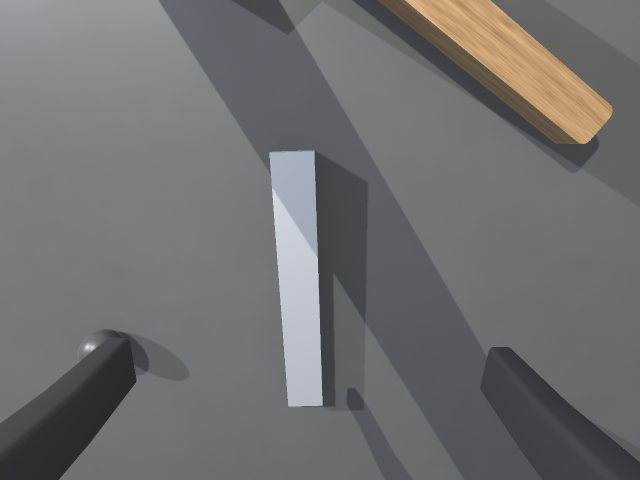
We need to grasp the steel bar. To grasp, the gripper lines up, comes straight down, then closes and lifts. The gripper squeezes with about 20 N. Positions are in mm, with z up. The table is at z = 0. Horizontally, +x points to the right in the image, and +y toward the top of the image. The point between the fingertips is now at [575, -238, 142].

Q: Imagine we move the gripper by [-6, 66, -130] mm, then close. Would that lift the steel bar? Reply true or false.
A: false

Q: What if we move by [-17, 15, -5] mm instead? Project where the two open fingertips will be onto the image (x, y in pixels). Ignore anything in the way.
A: [75, 309] and [427, 318]

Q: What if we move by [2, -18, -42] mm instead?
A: [198, 331] and [435, 337]

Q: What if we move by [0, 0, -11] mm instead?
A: [152, 338] and [467, 346]

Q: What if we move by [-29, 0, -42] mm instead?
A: [119, 295] and [369, 302]

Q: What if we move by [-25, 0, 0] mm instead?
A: [47, 362] and [401, 370]

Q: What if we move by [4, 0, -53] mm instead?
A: [206, 283] and [435, 290]

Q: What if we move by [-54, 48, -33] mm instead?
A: [5, 183] and [307, 193]

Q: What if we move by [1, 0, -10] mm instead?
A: [152, 341] and [472, 349]
